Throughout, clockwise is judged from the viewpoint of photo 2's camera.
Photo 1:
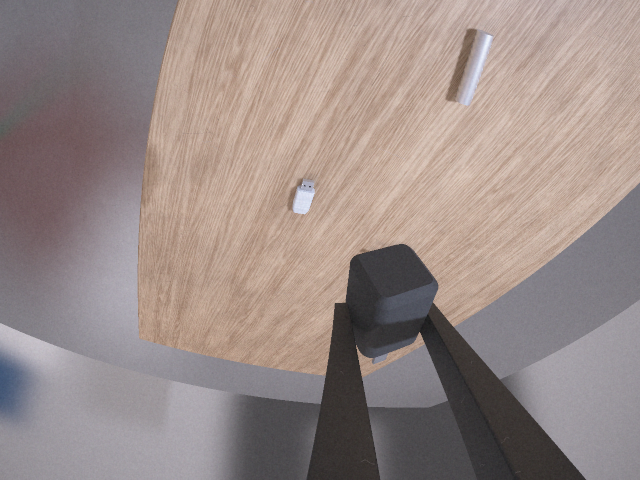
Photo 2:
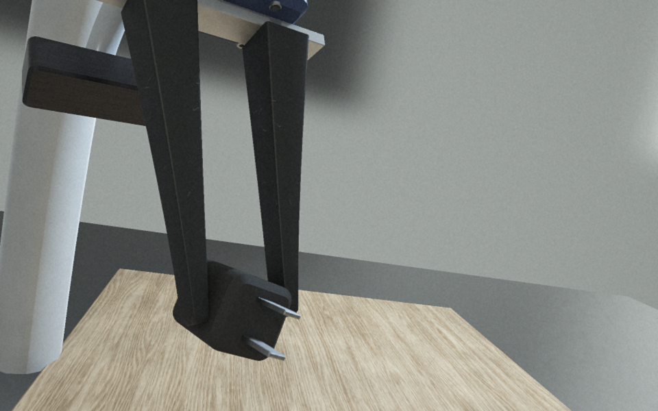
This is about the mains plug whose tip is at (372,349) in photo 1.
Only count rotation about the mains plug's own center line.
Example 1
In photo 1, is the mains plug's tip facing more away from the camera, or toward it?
Away
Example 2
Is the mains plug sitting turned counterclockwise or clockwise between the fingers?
Clockwise
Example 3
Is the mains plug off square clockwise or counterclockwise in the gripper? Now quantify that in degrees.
Clockwise, 19 degrees
